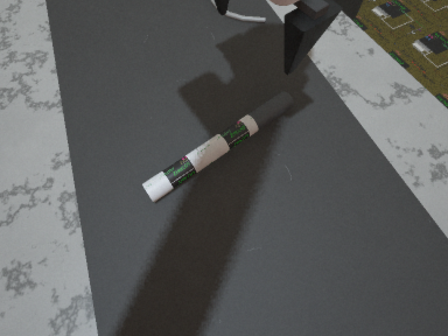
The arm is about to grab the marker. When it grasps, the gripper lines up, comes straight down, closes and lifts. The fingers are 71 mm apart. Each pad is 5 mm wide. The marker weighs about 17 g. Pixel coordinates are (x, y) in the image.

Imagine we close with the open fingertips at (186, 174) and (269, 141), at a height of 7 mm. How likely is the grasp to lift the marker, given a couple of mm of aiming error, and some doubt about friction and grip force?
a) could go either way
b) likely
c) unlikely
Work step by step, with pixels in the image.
Way in: a finger hits the marker at (182, 169).
Answer: c
